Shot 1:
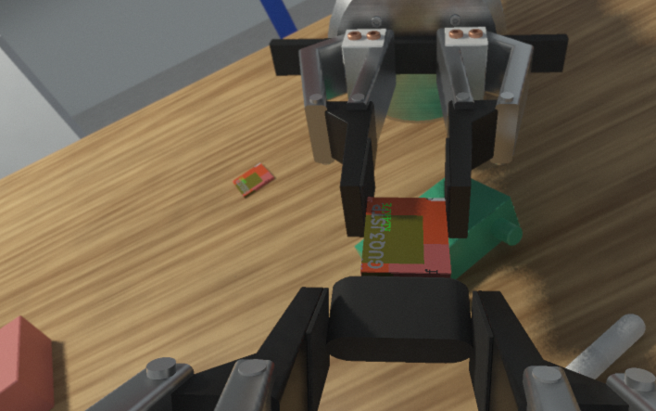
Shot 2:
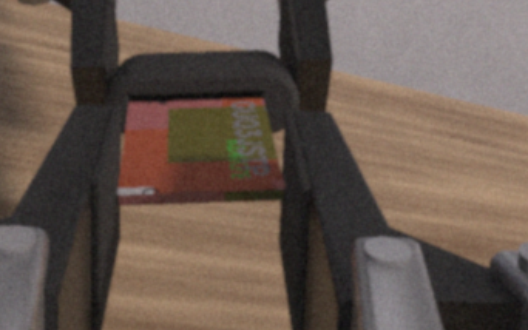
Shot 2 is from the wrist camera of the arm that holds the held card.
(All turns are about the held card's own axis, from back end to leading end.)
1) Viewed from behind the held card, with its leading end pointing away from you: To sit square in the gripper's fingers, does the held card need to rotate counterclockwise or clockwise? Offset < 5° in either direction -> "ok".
ok
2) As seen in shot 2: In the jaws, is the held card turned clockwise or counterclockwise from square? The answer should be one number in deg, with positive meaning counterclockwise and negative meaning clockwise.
+2.7
